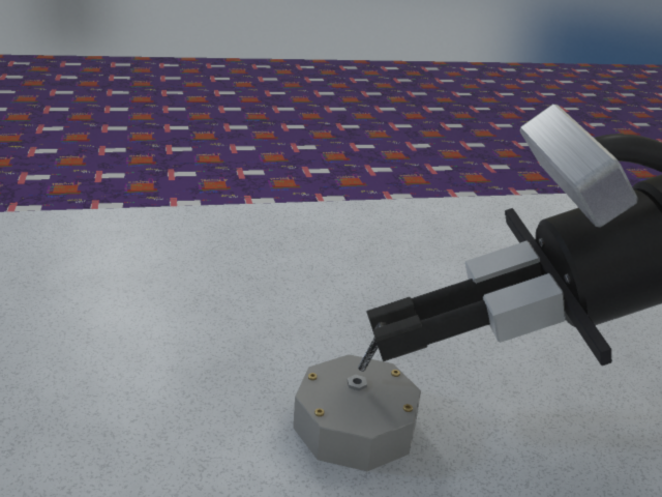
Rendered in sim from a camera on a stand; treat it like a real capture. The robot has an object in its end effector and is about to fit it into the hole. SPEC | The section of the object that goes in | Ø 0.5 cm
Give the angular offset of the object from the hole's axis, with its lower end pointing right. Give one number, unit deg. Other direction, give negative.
-19

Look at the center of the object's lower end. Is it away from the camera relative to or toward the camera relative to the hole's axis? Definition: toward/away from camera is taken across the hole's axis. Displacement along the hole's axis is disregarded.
Away

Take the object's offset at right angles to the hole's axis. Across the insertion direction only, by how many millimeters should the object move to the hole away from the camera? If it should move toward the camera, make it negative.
-4 mm

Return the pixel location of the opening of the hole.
(357, 381)

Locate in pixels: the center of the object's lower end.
(361, 369)

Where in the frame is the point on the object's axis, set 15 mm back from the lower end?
(371, 350)

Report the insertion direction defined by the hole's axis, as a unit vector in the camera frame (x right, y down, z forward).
[-0.07, 0.87, 0.48]

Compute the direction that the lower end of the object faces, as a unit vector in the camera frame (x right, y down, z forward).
[-0.38, 0.78, 0.49]

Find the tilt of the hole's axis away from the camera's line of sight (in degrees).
51

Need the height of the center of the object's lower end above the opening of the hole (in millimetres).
6

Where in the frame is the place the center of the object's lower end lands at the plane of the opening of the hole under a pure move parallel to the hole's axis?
(360, 377)

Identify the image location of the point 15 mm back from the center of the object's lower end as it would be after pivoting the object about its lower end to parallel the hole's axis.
(363, 348)

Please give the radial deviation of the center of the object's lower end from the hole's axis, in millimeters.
4
